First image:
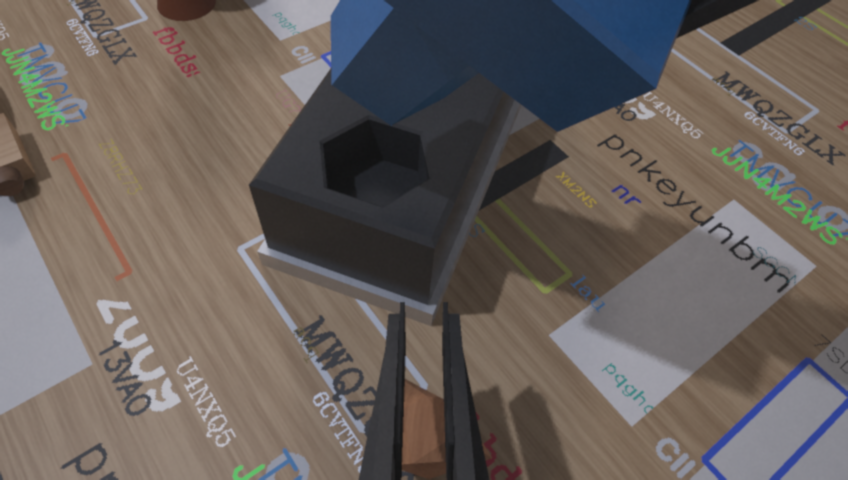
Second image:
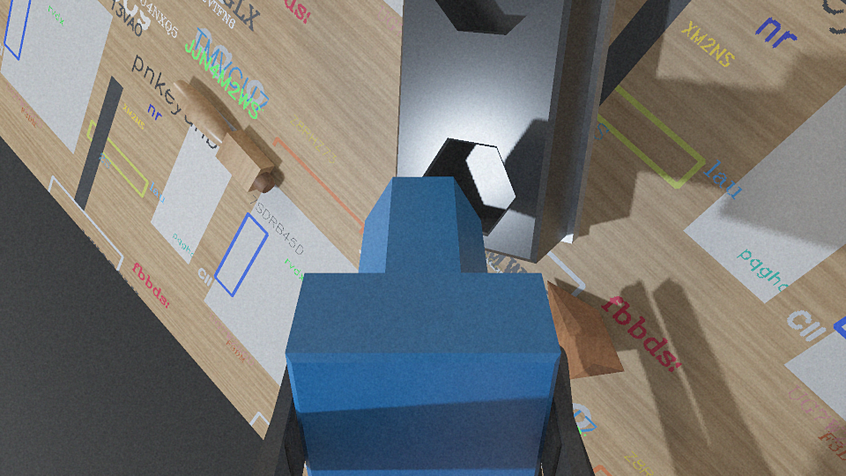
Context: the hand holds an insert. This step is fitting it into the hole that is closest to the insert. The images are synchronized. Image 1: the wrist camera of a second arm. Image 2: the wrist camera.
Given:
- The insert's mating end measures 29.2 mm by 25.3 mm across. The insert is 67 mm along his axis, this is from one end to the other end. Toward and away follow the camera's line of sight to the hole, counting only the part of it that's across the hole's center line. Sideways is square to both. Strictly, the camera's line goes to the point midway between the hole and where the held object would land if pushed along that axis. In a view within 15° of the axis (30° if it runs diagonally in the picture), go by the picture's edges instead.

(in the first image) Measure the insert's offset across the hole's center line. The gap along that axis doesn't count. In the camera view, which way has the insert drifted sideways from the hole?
To the right
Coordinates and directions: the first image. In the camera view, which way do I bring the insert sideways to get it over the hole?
To the left
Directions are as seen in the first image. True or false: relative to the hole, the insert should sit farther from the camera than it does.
True
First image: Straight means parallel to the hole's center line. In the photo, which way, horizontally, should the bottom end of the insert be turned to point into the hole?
Right
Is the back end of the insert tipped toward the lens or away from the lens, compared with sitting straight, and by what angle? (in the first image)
Toward the lens, 27°
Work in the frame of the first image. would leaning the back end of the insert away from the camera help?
yes
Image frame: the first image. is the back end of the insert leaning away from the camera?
no
